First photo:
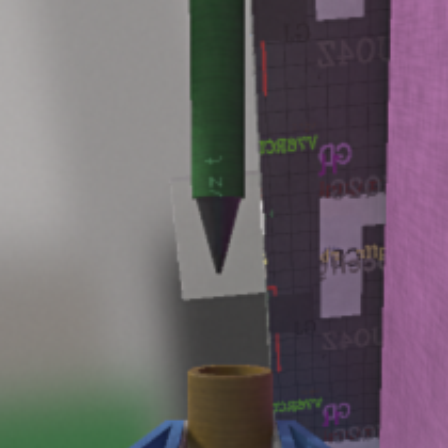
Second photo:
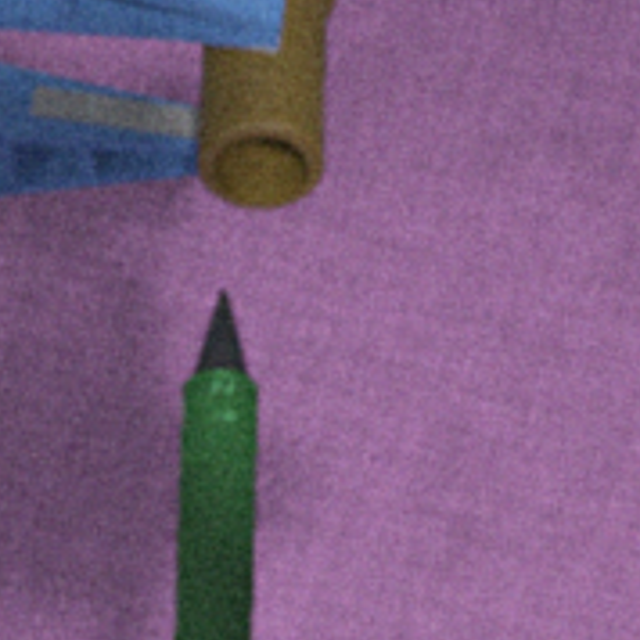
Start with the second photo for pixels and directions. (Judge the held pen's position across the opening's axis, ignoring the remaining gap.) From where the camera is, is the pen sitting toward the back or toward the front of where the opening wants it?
front
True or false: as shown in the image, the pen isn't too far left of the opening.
False
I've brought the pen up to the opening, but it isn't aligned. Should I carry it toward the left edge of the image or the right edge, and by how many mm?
The right edge, 4.9 mm
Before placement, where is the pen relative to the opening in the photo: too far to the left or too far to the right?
It's too far to the left.
